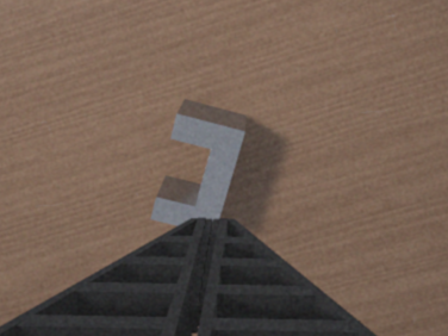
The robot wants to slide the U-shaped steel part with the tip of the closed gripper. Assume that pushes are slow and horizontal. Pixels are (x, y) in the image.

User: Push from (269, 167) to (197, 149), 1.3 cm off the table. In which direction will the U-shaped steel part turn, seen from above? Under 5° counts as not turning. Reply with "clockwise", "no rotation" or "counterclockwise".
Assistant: counterclockwise
